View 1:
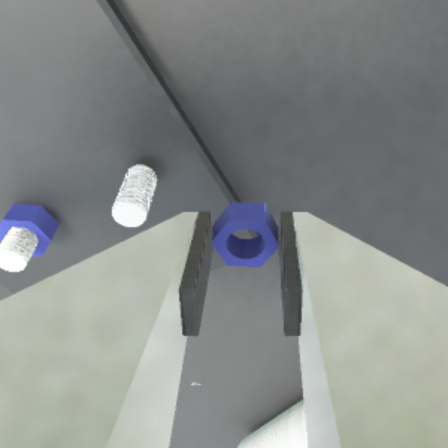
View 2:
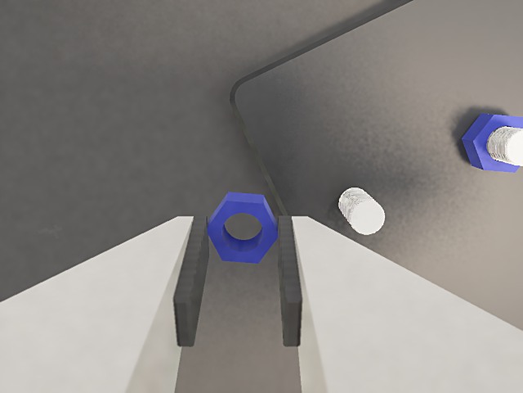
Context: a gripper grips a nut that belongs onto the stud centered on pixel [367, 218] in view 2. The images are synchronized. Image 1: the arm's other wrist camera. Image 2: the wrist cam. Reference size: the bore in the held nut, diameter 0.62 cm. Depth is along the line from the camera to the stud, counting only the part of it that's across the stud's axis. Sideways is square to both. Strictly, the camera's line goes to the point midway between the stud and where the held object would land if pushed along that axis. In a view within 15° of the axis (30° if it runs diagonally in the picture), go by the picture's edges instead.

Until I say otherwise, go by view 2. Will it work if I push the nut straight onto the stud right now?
Not yet. Tilt the nut's rear end 4 degrees nearer to the camera, pivoting on its leading end. Move the nut 19 mm to the right and 8 mm further from the camera. Then guide it straight on.
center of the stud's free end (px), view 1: (128, 215)
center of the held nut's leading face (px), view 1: (246, 224)
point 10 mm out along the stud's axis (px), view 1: (114, 256)
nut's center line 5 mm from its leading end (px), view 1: (245, 244)
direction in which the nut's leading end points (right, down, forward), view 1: [0.00, -0.56, 0.83]
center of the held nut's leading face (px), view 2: (243, 221)
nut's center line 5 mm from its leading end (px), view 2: (242, 232)
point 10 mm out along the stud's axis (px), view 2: (383, 235)
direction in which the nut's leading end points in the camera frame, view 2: [0.00, -0.28, 0.96]
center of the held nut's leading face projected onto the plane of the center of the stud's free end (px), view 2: (243, 217)
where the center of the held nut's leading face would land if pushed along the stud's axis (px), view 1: (246, 215)

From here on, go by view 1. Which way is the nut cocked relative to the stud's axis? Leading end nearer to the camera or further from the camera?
further

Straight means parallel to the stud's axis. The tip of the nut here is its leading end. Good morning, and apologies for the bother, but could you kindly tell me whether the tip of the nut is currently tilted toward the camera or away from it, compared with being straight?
Away
